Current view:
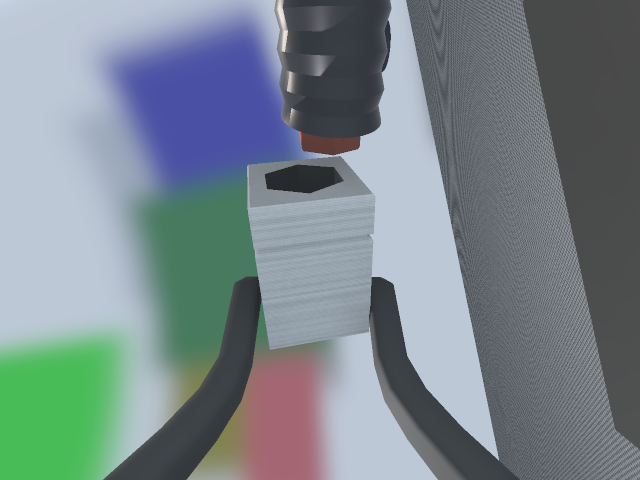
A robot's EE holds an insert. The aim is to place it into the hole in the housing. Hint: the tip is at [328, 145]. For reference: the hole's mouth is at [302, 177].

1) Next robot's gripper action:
Swing the insert's back end 2 deg away from the camera, pivoting on its tip. Turn it 5 deg counterclockwise, as seen from its back end. Shift the insert 6 mm left and 12 mm towards the camera. Then push it straight in.
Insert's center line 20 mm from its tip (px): [330, 42]
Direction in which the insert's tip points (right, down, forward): [0.00, 0.85, 0.53]
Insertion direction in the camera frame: [0.03, 0.87, 0.50]
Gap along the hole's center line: 3 mm
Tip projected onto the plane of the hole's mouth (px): [329, 157]
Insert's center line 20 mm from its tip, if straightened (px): [326, 42]
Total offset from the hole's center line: 14 mm
